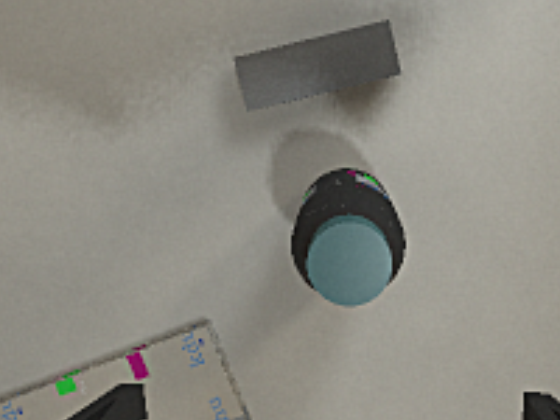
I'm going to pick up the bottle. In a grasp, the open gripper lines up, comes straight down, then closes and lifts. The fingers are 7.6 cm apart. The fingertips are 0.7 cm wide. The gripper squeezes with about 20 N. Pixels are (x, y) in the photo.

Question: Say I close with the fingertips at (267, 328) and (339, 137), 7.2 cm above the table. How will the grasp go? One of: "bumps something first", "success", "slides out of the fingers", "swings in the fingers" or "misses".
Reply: slides out of the fingers
